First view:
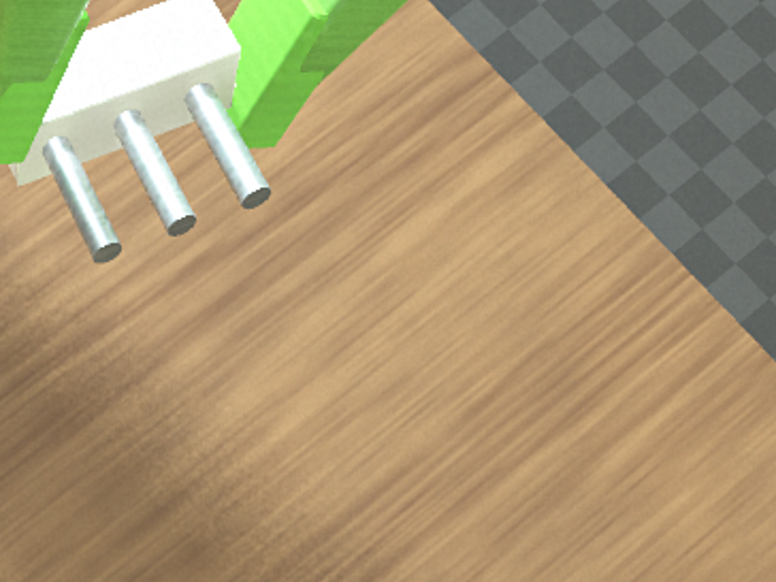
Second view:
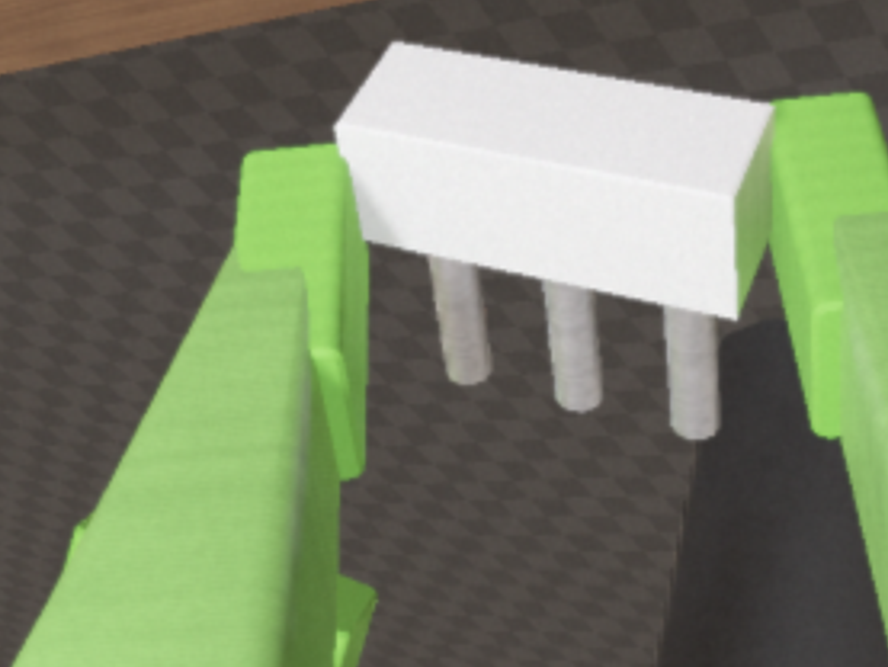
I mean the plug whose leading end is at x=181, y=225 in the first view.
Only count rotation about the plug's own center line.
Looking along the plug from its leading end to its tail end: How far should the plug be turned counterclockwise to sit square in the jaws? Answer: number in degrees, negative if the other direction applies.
-24

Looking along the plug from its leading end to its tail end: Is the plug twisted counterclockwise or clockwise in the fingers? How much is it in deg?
counterclockwise, 24°

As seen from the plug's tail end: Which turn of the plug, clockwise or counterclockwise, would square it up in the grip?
counterclockwise

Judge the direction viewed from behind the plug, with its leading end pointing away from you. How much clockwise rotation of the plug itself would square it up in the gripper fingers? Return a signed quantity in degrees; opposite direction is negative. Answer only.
-24
